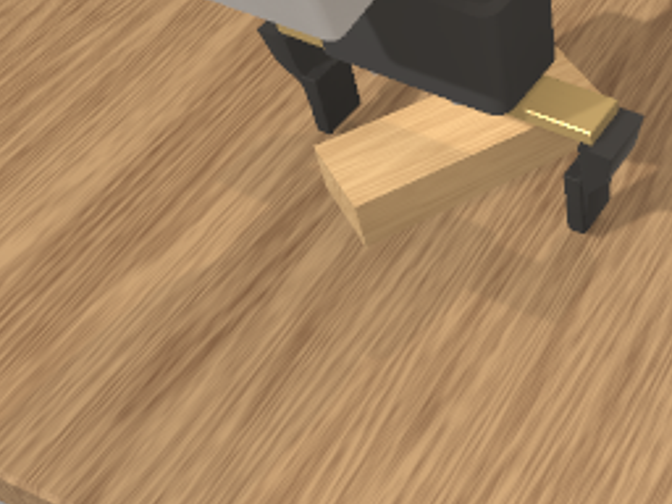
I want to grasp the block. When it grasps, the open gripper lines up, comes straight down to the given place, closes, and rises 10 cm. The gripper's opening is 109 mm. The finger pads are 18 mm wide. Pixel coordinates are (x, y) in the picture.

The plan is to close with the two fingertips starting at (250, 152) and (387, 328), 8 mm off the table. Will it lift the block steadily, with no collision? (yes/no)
no
